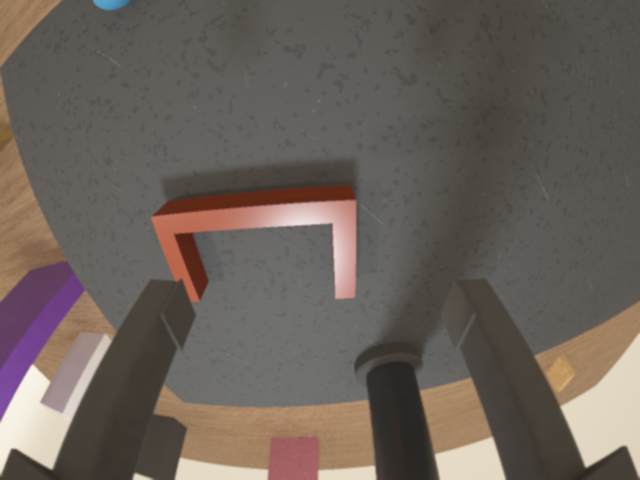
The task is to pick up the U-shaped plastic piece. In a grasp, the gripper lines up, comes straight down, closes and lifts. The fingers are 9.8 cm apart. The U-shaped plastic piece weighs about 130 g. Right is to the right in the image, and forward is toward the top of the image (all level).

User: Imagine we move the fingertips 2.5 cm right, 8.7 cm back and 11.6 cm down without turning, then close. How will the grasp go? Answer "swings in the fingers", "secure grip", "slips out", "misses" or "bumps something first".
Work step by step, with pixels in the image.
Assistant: Open fingertips: (291, 281) and (400, 279)
Their height above the table: 1.4 cm
Way in: clear.
The fingers overlap it by 1.5 cm from their tips.
Width at the pads: 1.7 cm
Once gripped, the pads press on it head-on.
Weight: about 130 g
Center of mass: (253, 233), 8.8 cm horizontally from the middle of where it's gripped
The pads can hold that.
Answer: secure grip

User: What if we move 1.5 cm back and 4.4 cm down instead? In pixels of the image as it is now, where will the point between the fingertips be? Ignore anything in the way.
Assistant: (318, 263)

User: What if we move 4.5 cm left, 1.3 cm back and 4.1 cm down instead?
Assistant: (232, 263)
